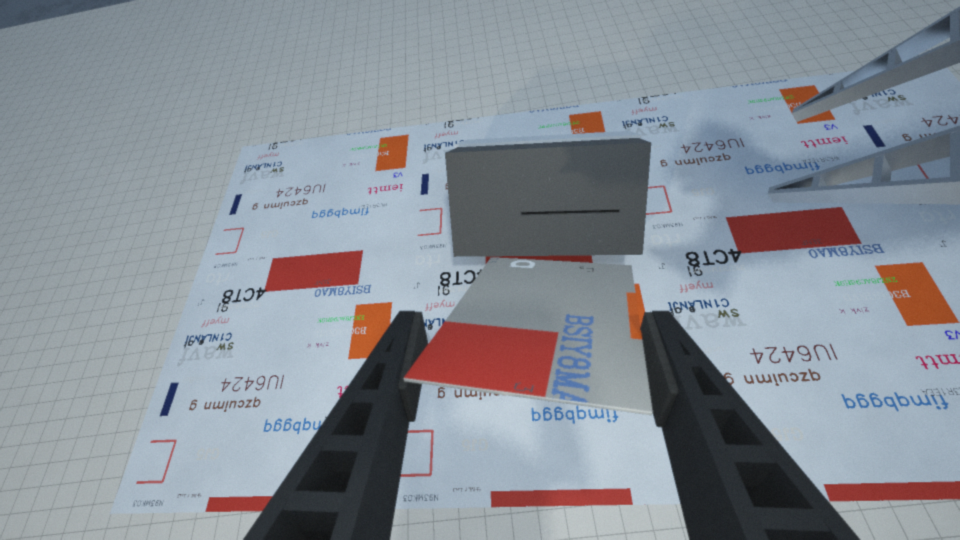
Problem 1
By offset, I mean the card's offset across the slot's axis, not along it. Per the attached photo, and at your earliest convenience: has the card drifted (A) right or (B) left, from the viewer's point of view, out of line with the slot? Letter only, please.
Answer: B
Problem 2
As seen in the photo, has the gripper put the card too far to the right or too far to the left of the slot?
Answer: It has put it too far to the left.
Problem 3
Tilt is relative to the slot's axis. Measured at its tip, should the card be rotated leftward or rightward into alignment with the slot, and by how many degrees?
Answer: Leftward, 7°
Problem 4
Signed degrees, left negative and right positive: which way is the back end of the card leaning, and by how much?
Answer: -7°
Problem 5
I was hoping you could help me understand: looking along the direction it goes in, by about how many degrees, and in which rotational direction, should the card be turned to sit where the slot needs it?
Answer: 2° counterclockwise
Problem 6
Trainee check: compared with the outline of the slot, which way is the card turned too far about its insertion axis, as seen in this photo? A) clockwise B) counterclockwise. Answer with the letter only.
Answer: A
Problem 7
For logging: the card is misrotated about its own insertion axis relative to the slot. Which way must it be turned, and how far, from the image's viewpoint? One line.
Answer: counterclockwise 2 degrees
